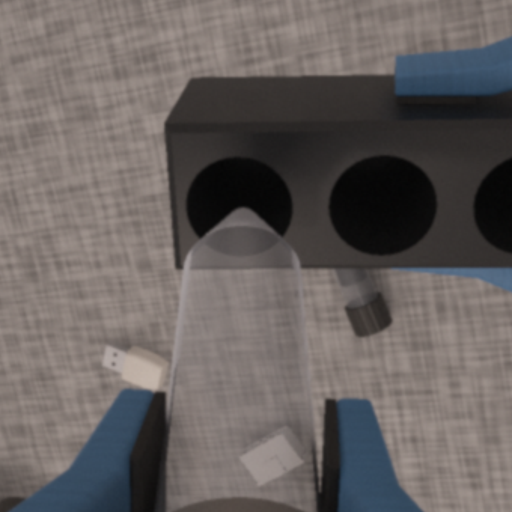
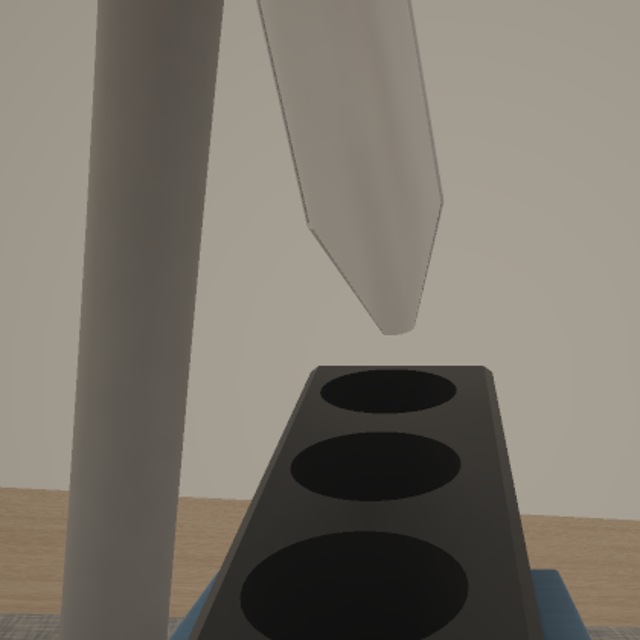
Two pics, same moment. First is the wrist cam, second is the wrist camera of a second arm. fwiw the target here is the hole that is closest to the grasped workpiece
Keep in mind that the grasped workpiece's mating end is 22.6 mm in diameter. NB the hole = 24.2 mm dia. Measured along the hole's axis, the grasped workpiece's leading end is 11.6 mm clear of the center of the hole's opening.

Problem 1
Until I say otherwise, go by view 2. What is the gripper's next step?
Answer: Swing the grasped workpiece's back end 9.7 deg right and 3.1 deg to the far side, pivoting on its tip. Shift the grasped workpiece 1.9 mm left and 2.0 mm to the far side. Then slide it straight in.
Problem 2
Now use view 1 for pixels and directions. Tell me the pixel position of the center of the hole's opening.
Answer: [239, 207]
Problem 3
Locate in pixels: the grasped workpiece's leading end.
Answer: [243, 219]
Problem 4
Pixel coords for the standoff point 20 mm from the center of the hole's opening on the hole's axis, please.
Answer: [231, 244]
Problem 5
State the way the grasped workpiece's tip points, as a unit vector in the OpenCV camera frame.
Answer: [-0.03, -0.52, 0.85]
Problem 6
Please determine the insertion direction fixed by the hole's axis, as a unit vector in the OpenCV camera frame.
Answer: [0.04, -0.38, 0.93]
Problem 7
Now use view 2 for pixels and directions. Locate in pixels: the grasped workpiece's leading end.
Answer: [398, 329]
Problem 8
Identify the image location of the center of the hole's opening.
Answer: [388, 389]
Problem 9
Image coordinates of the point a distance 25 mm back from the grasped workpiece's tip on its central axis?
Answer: [369, 183]
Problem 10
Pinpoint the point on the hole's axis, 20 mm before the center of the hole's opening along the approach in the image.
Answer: [386, 278]
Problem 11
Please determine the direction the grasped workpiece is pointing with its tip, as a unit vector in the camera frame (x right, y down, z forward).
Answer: [0.16, 0.91, 0.37]
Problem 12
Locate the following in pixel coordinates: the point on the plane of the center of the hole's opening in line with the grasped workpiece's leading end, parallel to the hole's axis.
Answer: [399, 393]
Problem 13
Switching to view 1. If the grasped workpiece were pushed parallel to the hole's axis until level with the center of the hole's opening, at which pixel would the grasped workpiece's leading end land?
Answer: [247, 199]
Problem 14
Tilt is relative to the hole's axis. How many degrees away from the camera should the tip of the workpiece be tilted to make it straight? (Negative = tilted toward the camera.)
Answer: 8.4°
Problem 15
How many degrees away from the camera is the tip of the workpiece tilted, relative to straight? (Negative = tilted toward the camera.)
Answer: -8.4°
